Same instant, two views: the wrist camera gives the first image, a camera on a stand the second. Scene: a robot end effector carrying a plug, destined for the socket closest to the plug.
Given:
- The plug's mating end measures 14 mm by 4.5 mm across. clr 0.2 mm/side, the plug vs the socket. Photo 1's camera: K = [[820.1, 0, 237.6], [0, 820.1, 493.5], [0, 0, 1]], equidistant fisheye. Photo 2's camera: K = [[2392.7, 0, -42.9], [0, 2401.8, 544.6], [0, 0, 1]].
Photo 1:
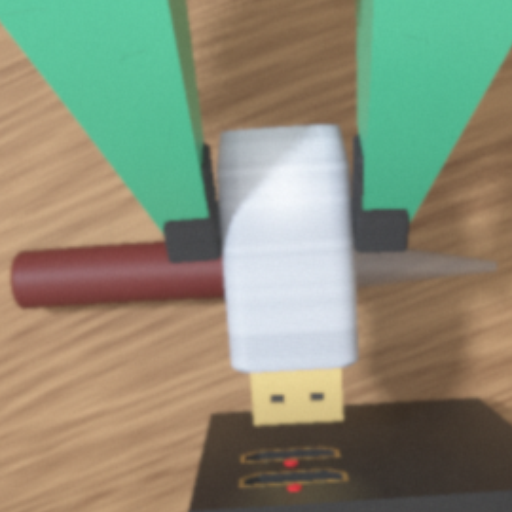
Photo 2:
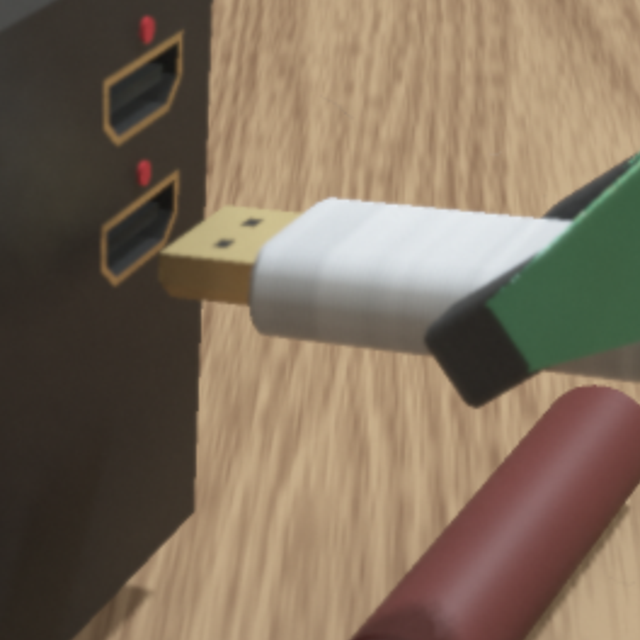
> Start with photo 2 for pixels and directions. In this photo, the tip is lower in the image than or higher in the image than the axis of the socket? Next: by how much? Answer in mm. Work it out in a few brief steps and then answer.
Tip at (191, 253), socket at (140, 231)
Gap along the axis ≈ 5.6 mm
Pushed straight in, it lands at (131, 243)
Its miss has a component of 12.7 px down in the image
Scale that way ≈ 11.72 px/mm
Offset = 12.7 / 11.72 = 1.1 mm
Final answer: lower, 1.1 mm
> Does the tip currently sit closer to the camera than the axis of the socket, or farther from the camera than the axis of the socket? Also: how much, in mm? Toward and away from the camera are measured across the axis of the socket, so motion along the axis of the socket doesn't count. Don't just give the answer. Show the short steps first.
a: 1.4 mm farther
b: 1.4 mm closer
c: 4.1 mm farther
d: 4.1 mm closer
Photo 2: tip at (191, 253), socket at (140, 231)
Photo 1: tip at (298, 419), socket at (289, 454)
Let g be the gap along the axis, d the offset away from photo 2's camera, and s the offset downward in photo 2
s ≈ 1.1 mm
In photo 2 it looks 4.6 mm out along the axis: 0.93 g + 0.38 d = 4.6
In photo 1 it looks 1.7 mm across the axis (right is positive): -0.93 d + 0.36 s = 1.7
Solving: g = 5.5 mm, d = -1.4 mm
Final answer: b
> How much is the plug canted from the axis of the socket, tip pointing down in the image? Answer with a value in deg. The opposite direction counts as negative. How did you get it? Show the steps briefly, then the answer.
Tip at (191, 253)
20 mm back along its center line: (418, 279)
If it were straight, that would be at (417, 293)
The difference has a component of 13.9 px up in the image
At about 12.42 px/mm, that's 13.9 / 12.42 = 1.1 mm
Its tail end leans asin(1.1 / 20) = 3° that way, so its tip points down in the image
Final answer: 3
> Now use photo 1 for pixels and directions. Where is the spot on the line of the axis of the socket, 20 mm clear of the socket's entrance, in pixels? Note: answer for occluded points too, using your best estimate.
(282, 331)
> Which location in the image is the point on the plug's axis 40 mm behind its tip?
(282, 166)
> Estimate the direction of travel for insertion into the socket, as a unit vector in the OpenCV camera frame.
[0.07, 0.95, 0.32]
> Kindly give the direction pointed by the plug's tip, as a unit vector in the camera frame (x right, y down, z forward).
[0.08, 0.92, 0.37]
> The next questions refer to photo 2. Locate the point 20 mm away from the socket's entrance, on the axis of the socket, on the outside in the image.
(359, 269)
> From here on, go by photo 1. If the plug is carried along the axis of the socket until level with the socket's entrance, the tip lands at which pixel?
(300, 452)
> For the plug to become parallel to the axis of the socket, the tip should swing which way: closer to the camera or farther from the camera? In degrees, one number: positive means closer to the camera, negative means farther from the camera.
3
